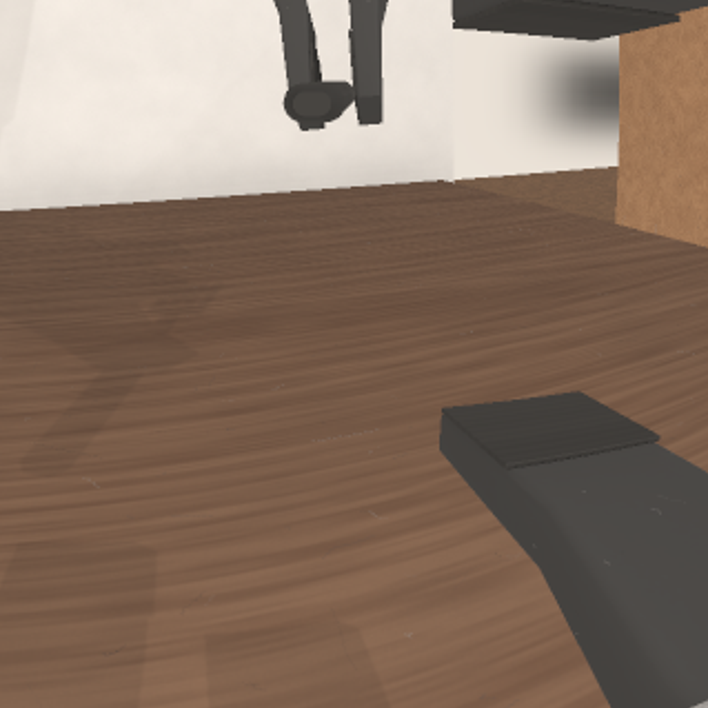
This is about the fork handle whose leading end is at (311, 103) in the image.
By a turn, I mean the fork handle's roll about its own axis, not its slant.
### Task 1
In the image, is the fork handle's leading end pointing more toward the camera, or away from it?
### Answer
Toward
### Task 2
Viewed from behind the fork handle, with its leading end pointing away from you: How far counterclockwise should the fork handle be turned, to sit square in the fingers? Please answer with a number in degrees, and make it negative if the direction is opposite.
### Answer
-4.8
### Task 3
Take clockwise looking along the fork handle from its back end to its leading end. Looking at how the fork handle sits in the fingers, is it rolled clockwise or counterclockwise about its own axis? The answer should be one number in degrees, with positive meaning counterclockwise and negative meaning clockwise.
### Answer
4.8
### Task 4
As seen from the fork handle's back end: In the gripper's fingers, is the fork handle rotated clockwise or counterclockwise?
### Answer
Counterclockwise
